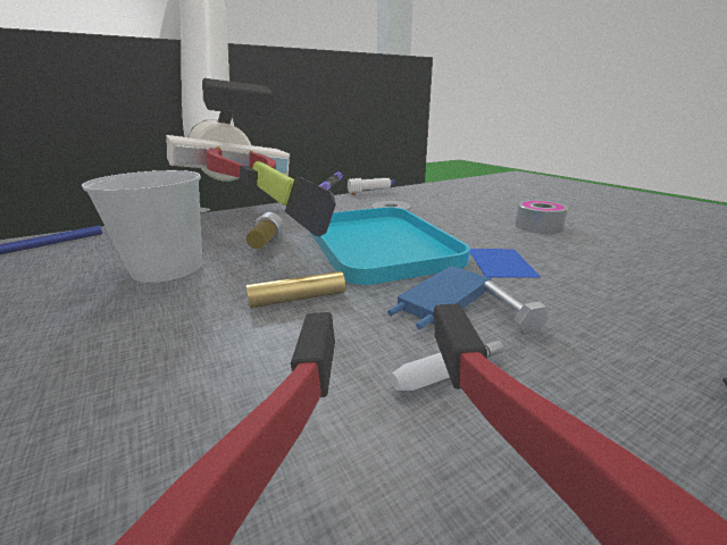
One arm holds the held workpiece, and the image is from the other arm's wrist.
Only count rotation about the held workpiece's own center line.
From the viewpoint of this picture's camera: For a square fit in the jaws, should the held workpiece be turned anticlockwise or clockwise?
Anticlockwise

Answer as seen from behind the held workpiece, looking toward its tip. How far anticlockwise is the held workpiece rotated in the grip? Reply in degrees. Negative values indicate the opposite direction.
12

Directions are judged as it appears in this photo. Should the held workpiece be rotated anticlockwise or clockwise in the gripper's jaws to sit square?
Anticlockwise

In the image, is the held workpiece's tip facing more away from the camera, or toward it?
Toward
